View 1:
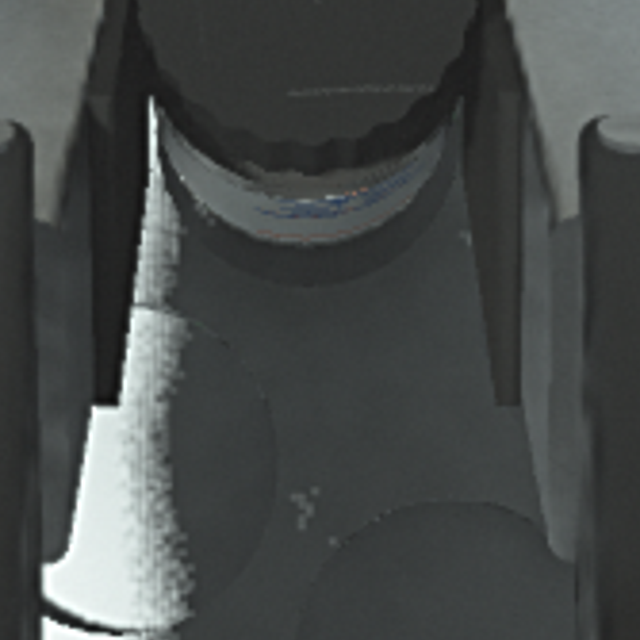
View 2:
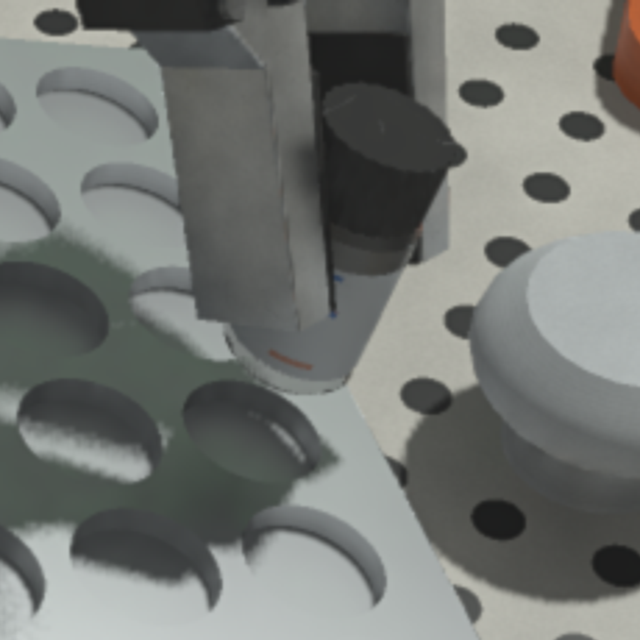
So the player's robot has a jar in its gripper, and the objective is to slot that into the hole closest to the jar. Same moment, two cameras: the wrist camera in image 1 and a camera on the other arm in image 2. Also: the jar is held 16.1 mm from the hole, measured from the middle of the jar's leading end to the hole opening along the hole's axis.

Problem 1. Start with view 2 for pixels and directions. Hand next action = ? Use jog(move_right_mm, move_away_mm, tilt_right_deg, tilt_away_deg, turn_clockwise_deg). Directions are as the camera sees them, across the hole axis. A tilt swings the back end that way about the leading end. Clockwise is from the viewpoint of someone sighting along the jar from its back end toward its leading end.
jog(0.3, -0.5, 0, 0, 0)
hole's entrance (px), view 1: (308, 130)
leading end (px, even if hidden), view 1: (304, 100)
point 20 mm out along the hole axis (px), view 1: (307, 84)
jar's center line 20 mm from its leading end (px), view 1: (304, 48)
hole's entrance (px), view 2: (252, 430)
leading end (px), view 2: (284, 356)
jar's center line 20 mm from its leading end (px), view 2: (329, 259)
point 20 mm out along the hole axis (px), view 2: (294, 340)
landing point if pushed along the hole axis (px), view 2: (251, 428)
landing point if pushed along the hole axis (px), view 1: (304, 135)
